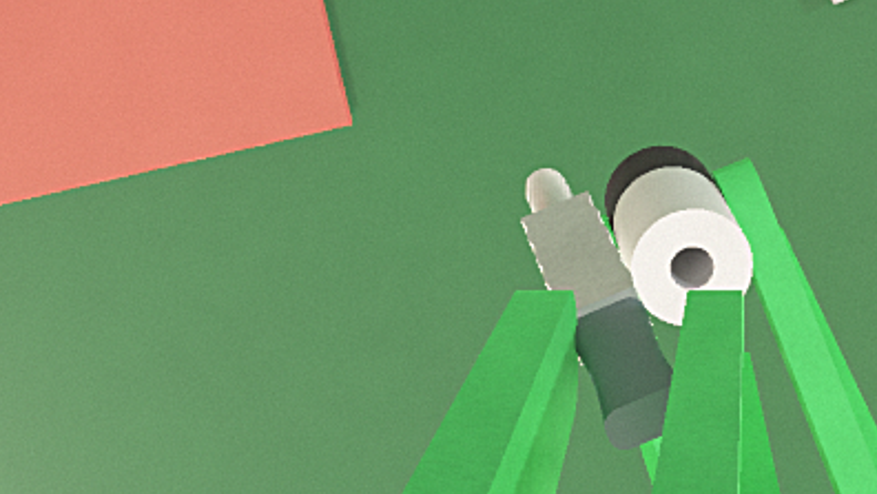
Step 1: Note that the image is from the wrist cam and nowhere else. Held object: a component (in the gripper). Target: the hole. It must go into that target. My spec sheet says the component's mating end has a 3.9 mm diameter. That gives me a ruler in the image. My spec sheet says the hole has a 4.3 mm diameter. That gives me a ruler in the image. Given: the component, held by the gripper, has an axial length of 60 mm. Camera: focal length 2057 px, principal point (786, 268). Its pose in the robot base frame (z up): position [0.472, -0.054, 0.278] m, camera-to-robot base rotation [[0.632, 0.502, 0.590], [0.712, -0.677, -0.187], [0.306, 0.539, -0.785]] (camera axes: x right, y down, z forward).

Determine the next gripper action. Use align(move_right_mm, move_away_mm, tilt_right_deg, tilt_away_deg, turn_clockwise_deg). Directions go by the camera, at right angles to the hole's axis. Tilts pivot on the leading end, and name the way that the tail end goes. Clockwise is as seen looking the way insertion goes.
align(10.3, 13.3, -2, 1, 0)
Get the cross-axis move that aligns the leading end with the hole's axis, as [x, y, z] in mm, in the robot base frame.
[15.9, 3.3, 4.1]
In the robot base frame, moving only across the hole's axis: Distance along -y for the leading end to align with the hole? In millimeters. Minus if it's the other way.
-3.3
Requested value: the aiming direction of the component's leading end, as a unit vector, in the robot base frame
[0.26, -0.14, -0.96]
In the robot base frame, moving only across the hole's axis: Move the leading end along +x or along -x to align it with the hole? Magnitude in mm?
+x, 15.9 mm
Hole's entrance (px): (692, 268)
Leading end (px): (545, 188)
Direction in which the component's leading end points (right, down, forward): [-0.23, -0.29, 0.93]
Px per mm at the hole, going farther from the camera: 9.7
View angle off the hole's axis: 21°
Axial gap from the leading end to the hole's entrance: 1.5 mm
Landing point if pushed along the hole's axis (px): (544, 183)
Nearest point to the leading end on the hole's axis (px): (694, 273)
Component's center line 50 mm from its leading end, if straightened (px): (603, 388)
